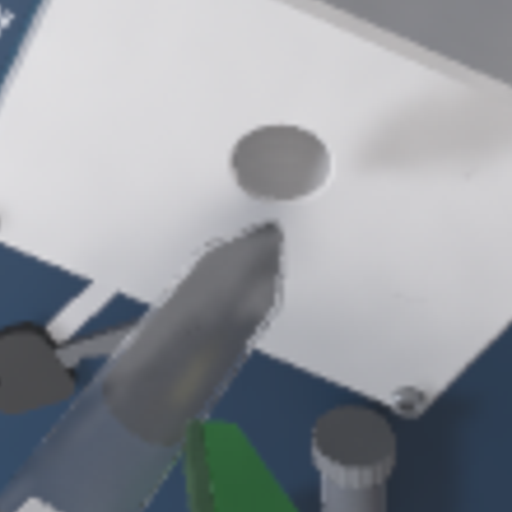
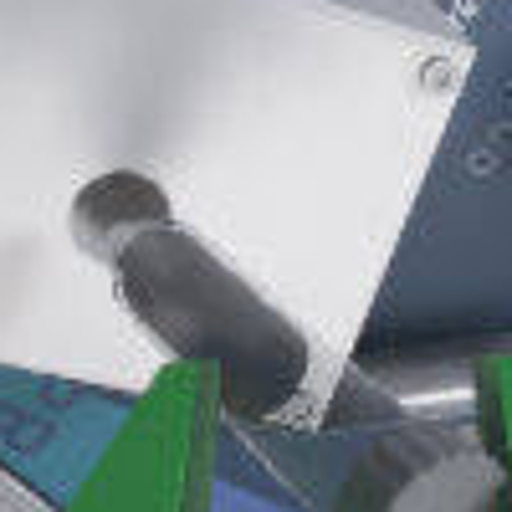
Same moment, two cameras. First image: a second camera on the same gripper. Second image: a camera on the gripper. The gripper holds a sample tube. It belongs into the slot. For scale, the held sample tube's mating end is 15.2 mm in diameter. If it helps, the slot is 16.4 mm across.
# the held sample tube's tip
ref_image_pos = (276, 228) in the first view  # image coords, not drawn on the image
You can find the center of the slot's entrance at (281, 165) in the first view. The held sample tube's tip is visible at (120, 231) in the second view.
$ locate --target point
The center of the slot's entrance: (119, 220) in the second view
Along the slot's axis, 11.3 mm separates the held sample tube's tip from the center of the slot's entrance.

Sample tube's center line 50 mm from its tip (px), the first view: (114, 445)
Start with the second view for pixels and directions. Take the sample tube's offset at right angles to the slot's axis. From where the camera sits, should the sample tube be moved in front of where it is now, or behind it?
behind
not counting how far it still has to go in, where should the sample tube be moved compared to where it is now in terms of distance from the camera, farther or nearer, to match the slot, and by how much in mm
farther, 4 mm
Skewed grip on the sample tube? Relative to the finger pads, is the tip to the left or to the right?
Left
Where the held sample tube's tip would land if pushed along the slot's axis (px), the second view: (118, 198)
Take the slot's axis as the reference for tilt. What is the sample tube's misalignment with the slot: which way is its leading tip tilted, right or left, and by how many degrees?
Left, 23 degrees
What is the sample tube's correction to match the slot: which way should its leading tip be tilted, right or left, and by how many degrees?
Right, 23 degrees
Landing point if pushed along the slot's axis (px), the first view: (278, 183)
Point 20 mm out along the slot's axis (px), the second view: (122, 283)
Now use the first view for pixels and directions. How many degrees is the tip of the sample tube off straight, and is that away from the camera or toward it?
3°, away from the camera
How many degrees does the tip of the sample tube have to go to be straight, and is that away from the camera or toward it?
3°, toward the camera
